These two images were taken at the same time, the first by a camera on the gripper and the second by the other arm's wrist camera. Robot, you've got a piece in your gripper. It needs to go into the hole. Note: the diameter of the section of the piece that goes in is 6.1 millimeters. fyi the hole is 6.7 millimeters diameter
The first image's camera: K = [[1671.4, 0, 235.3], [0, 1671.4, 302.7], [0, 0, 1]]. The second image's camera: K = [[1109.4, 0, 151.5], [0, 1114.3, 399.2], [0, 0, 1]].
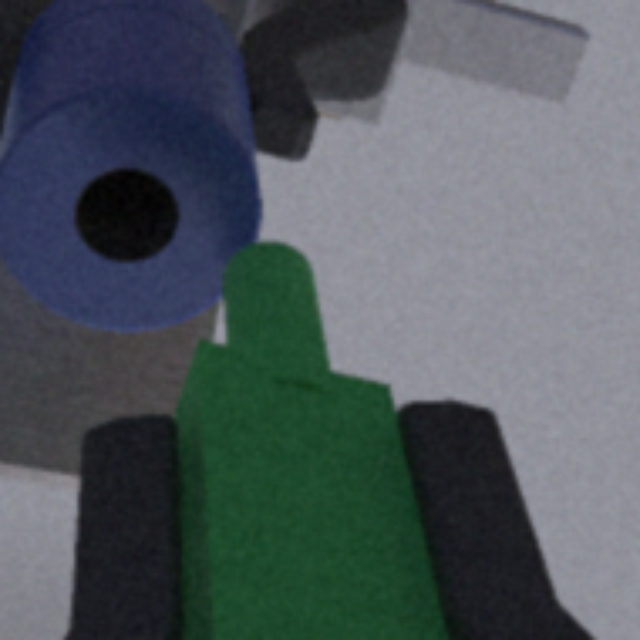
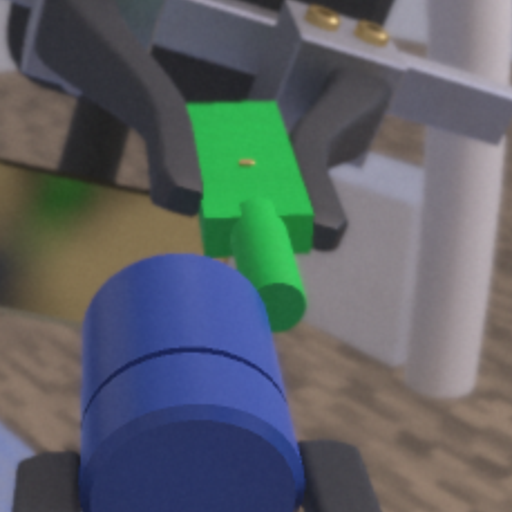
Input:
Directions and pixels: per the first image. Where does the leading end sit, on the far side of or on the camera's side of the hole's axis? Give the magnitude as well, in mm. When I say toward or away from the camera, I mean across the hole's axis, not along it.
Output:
far side, 4.3 mm

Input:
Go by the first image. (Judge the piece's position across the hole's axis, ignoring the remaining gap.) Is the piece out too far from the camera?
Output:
Yes

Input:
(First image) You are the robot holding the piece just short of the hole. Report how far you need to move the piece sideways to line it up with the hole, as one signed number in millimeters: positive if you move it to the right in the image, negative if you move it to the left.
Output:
-9.1 mm

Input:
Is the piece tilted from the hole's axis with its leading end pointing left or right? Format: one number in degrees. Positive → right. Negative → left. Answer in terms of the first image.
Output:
0

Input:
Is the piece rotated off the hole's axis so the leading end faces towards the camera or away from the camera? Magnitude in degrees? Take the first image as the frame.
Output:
0°

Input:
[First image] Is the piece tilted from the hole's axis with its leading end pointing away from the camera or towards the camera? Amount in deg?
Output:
0°

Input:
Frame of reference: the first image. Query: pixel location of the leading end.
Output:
x=267, y=279

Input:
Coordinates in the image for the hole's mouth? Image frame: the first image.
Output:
x=126, y=215

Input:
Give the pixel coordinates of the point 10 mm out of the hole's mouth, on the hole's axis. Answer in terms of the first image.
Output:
x=124, y=287

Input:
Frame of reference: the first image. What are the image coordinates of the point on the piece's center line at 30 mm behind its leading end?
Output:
x=303, y=558

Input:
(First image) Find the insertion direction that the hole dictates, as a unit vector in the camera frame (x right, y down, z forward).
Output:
[-0.04, -0.48, 0.88]

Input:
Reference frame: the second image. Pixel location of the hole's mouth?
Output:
x=175, y=333

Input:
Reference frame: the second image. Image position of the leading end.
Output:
x=276, y=308

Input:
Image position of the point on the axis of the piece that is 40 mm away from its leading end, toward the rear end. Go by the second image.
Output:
x=234, y=139

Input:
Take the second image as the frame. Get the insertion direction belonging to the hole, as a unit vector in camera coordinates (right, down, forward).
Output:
[0.04, 0.60, -0.80]

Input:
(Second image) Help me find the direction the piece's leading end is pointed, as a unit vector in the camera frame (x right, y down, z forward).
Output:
[0.04, 0.60, -0.80]

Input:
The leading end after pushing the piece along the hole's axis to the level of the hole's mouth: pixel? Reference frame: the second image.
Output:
x=279, y=319

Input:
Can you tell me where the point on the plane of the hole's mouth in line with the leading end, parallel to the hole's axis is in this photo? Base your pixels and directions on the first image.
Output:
x=266, y=266
